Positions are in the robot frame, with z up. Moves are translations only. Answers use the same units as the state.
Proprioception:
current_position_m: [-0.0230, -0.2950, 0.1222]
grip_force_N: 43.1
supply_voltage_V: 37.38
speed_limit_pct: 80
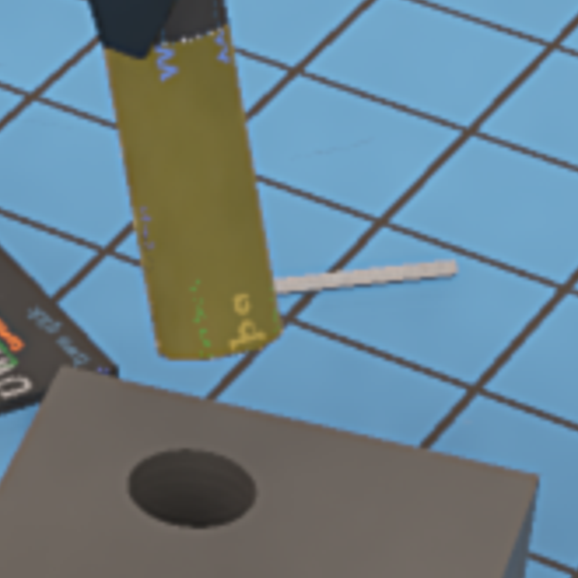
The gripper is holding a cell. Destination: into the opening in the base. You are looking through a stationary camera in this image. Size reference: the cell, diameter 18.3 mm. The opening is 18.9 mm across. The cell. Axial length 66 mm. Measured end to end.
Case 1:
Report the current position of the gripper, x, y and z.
[-0.0230, -0.2950, 0.1222]
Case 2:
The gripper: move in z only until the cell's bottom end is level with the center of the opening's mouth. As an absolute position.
[-0.0230, -0.2950, 0.0993]
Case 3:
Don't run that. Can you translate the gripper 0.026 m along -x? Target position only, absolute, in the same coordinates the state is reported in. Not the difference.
[-0.0490, -0.2950, 0.1222]
